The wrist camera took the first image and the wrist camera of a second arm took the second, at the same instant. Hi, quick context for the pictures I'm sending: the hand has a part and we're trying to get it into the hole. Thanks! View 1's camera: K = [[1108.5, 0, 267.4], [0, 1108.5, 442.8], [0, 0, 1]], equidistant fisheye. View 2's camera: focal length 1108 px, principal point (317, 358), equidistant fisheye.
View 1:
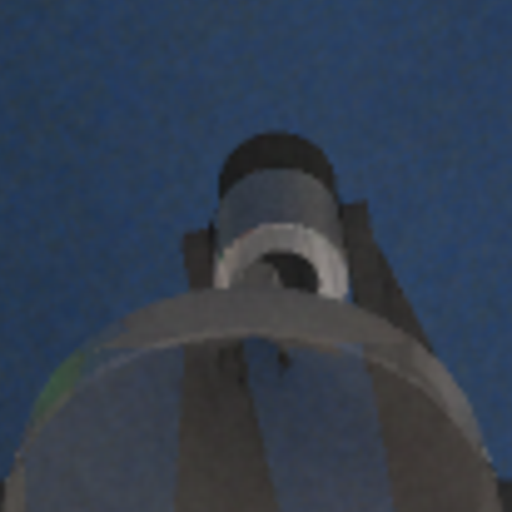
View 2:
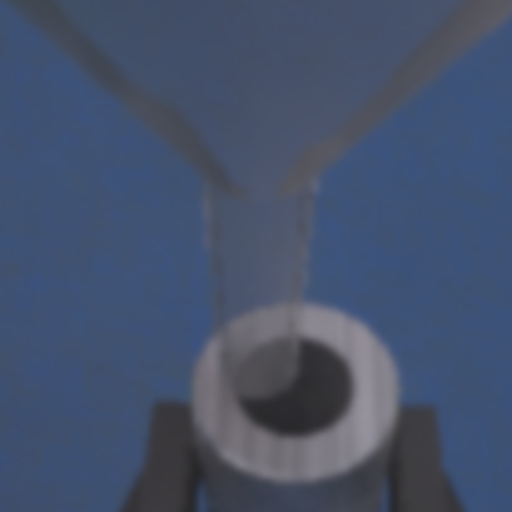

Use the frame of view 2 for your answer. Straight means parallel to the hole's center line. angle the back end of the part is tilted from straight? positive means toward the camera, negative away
-8°
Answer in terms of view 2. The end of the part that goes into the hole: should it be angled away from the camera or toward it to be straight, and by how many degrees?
Away from the camera, 8°
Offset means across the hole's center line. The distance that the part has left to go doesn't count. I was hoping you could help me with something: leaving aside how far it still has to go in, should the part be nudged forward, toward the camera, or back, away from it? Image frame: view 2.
forward
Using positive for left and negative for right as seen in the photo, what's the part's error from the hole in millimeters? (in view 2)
+4.2 mm
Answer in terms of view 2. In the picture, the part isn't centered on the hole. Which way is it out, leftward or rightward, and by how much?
Leftward, 4.2 mm
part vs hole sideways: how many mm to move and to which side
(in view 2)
4.2 mm, right
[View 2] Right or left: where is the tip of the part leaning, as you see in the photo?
left
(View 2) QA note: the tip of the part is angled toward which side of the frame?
Left
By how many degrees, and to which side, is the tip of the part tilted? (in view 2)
2° to the left
